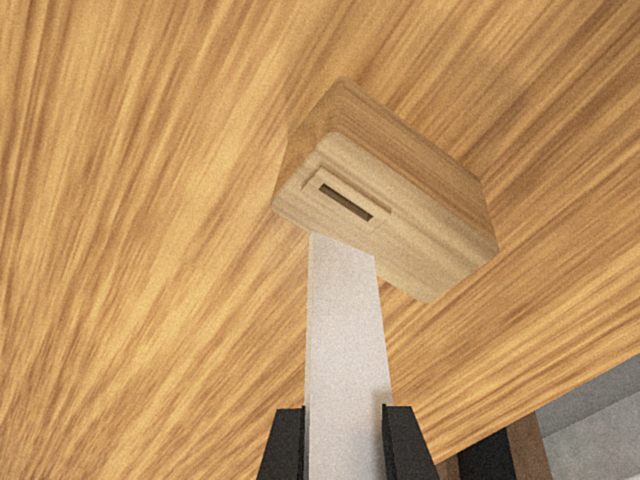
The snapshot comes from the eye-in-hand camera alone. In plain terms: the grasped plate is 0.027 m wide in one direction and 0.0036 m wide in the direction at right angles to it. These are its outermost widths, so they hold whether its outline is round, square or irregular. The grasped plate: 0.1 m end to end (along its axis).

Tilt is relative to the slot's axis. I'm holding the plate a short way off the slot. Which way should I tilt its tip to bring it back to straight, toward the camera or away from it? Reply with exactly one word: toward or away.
toward

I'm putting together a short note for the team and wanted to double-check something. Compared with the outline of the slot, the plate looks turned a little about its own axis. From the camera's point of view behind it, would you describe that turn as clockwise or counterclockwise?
Counterclockwise

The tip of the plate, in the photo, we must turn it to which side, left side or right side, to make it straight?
right

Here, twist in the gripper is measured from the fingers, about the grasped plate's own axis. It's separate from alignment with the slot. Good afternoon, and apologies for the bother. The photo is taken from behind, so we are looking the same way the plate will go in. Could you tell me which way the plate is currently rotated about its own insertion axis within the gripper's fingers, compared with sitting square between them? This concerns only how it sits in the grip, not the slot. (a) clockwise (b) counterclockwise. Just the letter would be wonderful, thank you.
a

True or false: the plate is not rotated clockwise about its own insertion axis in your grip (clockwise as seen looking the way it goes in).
False
